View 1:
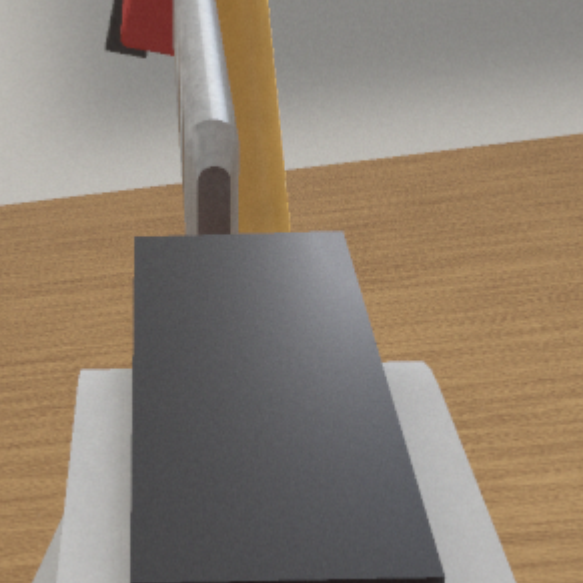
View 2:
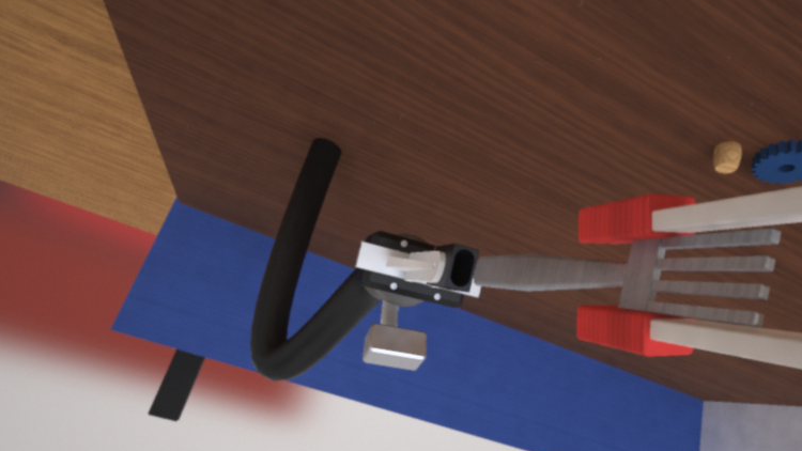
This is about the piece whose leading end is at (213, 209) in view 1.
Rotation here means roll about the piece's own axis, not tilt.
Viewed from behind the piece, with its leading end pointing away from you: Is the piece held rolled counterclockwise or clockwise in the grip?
clockwise
